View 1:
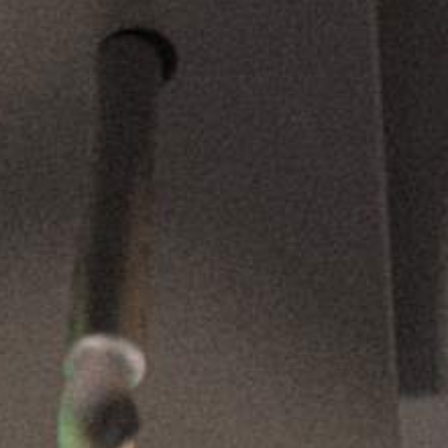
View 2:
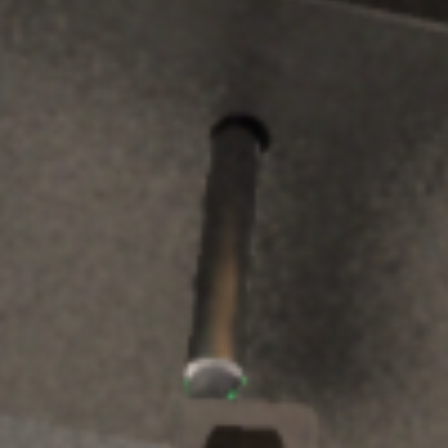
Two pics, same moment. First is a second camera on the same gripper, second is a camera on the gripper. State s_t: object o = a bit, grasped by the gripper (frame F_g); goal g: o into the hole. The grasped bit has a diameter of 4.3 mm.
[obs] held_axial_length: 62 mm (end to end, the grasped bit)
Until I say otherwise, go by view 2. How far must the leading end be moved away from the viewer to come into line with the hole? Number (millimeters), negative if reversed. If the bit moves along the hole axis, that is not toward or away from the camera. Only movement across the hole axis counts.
-0.5
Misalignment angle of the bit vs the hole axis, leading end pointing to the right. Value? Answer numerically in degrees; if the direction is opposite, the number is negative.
0
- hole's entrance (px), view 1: (136, 60)
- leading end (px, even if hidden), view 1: (127, 59)
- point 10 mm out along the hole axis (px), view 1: (131, 160)
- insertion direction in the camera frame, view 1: [0.05, -0.59, 0.81]
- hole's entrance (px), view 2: (239, 138)
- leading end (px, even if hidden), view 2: (235, 144)
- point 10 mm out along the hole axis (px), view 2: (234, 213)
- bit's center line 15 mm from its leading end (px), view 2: (224, 261)
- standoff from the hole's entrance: 0.2 mm
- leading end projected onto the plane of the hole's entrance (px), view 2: (235, 143)
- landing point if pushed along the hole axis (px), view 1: (127, 57)
